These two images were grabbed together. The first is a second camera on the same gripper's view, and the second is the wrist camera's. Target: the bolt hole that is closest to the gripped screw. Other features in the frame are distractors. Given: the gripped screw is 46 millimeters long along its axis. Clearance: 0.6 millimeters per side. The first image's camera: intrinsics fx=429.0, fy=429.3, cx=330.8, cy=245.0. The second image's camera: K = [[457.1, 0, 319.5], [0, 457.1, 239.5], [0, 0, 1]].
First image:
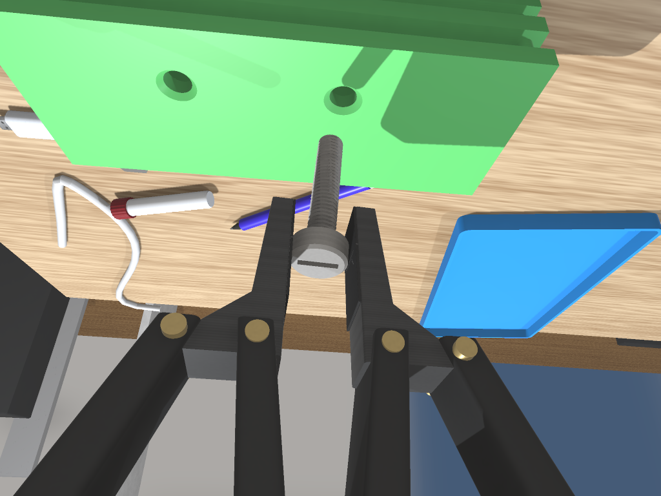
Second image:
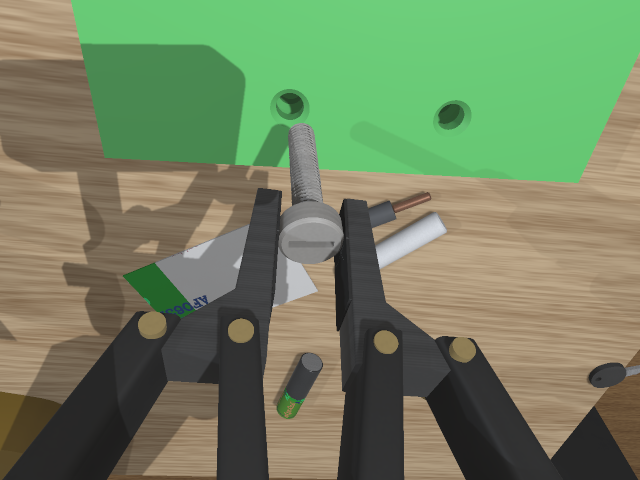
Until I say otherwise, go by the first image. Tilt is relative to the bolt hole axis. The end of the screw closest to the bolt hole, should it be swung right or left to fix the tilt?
It should be swung left.
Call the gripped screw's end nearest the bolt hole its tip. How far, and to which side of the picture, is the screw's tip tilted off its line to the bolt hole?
2.2° to the right
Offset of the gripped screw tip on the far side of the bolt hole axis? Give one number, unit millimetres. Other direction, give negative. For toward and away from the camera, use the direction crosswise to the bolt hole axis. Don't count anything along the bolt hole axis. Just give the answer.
-0.6
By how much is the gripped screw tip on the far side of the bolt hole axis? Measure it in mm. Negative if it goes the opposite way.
-0.6
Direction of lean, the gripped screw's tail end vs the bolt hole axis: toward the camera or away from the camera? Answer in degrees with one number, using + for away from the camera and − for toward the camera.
-9.0
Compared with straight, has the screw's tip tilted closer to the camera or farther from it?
Farther from the camera.
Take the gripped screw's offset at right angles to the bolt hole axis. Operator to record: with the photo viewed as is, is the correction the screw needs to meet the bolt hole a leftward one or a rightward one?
Rightward
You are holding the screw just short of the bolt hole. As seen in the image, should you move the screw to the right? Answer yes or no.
Yes
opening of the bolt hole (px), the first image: (343, 101)
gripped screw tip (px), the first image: (330, 143)
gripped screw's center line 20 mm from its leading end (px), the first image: (325, 189)
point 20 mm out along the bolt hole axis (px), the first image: (341, 147)
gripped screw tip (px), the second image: (301, 133)
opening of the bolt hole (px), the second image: (289, 108)
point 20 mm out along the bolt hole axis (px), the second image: (289, 133)
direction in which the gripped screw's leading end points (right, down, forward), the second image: [-0.08, -0.71, 0.70]
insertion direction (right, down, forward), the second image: [-0.04, -0.59, 0.80]
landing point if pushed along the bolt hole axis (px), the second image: (300, 110)
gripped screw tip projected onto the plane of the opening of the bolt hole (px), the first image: (332, 99)
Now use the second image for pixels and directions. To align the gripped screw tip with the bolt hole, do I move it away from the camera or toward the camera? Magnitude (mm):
toward, 0.5 mm
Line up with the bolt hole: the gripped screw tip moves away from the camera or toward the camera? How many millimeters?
toward, 0.5 mm
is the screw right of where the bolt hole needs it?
yes
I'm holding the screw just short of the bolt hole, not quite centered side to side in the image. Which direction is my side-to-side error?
Rightward.
